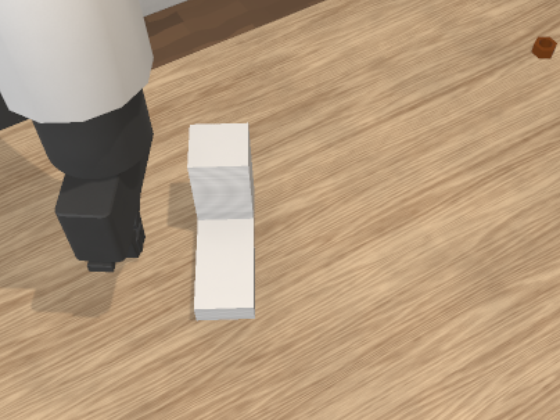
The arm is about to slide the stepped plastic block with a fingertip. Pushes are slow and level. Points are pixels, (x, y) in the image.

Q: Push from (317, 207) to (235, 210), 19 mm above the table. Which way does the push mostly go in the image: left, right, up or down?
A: left

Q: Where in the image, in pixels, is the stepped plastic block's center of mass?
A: (224, 205)

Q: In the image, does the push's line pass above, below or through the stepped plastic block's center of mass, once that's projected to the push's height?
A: Through it

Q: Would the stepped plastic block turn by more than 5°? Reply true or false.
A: false
